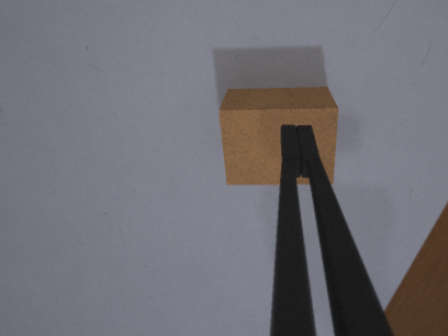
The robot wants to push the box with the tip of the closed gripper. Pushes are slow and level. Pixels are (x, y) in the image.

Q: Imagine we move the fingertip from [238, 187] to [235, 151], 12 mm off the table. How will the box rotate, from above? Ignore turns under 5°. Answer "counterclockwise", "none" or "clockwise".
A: clockwise
